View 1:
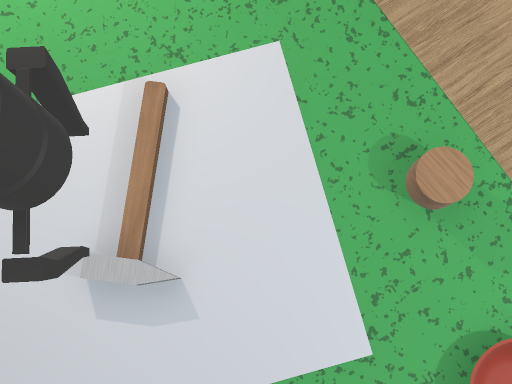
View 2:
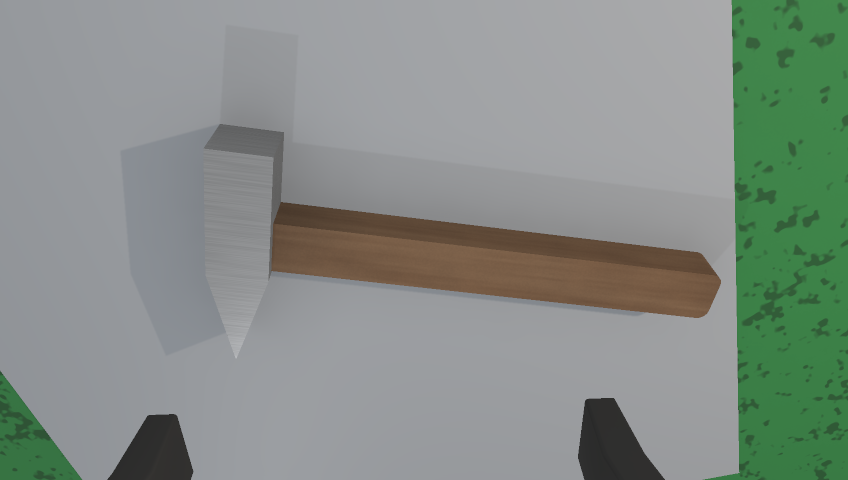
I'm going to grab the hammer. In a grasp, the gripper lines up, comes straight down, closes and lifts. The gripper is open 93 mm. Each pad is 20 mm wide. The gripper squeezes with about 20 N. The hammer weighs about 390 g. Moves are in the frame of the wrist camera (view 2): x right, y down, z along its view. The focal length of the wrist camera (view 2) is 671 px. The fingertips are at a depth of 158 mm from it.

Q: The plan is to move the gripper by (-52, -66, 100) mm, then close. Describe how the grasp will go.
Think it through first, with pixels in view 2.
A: Open fingertips: (143, 193) and (386, 185)
Their height above the table: 14 mm
Way in: clear.
The fingers overlap it by 11 mm from their tips.
Width at the pads: 28 mm
Once gripped, the pads press on it head-on.
Weight: about 390 g
Center of mass: (274, 233), 22 mm horizontally from the middle of where it's gripped
The pads can hold that.
Answer: It's held firmly, and lifts cleanly.

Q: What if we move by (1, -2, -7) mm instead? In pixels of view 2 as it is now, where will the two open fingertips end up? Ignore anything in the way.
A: (180, 445) and (594, 430)

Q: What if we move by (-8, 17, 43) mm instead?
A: (210, 459) and (521, 448)

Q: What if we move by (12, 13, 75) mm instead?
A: (296, 415) and (564, 406)

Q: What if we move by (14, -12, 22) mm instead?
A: (266, 376) and (613, 363)

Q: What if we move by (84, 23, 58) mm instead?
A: (510, 461) and (798, 450)

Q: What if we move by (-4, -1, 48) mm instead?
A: (229, 394) and (532, 383)
